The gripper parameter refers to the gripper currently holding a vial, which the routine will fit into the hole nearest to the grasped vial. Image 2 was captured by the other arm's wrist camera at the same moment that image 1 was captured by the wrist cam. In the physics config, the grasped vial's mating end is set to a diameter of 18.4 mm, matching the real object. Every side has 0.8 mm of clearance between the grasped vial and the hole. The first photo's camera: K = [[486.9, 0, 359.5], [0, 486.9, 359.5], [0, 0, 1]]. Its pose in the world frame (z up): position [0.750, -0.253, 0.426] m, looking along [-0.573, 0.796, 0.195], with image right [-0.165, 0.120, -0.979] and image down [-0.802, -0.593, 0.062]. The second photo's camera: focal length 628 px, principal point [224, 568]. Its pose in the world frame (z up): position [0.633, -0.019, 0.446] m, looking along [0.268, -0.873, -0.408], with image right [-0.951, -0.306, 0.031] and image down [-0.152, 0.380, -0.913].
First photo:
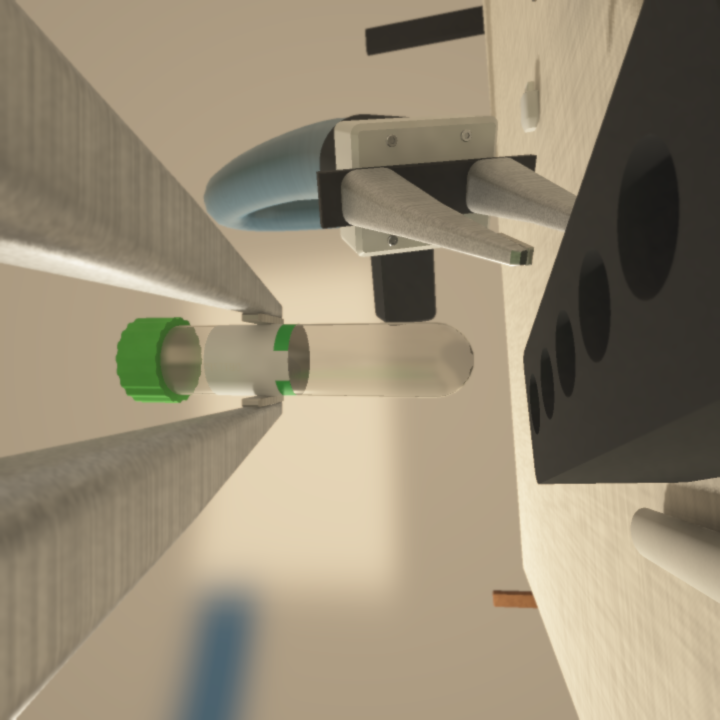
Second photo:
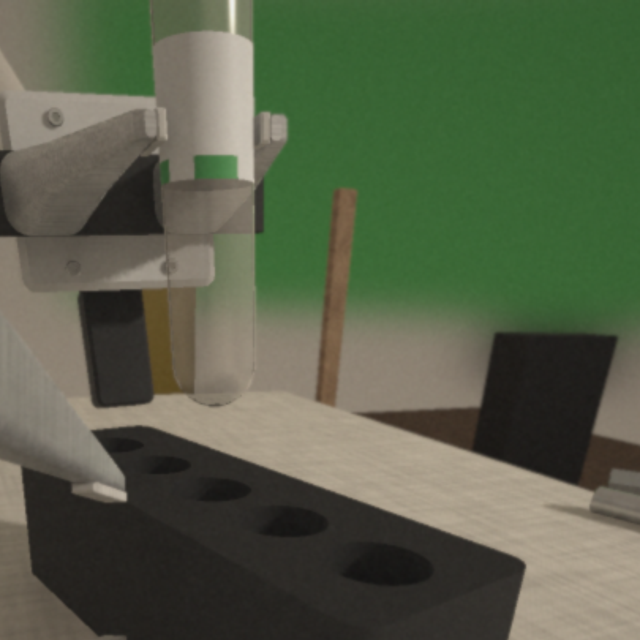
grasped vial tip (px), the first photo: [473, 359]
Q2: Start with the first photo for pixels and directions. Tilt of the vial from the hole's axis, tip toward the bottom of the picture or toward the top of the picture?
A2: down
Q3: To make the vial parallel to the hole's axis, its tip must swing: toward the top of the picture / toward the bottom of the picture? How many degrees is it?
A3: 4 degrees up
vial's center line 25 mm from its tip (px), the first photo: [370, 359]
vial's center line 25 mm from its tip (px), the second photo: [211, 285]
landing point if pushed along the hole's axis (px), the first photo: [563, 354]
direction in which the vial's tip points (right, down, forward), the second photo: [0.03, 0.91, 0.42]
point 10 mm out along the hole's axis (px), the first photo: [518, 356]
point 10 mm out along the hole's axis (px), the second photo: [211, 448]
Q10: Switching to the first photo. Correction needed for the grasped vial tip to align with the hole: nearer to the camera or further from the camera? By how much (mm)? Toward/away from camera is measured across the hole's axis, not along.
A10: 2 mm nearer
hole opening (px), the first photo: [564, 353]
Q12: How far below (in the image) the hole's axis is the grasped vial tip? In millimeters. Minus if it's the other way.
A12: 0
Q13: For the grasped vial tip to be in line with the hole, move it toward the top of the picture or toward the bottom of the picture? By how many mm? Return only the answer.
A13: 0 mm
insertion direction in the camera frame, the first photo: [0.98, -0.06, -0.19]
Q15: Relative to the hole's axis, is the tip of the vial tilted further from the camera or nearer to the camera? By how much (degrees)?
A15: 0 degrees
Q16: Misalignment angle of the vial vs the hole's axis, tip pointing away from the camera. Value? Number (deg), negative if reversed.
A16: 0
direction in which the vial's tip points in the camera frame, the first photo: [0.98, 0.00, -0.19]
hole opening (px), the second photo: [210, 488]
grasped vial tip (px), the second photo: [215, 405]
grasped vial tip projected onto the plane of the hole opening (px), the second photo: [213, 490]
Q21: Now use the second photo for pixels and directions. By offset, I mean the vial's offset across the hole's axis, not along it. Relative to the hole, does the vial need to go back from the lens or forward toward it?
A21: Back from the lens, 2 mm.
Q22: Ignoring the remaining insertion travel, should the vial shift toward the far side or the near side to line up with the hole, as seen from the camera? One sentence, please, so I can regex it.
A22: It should shift toward the far side.
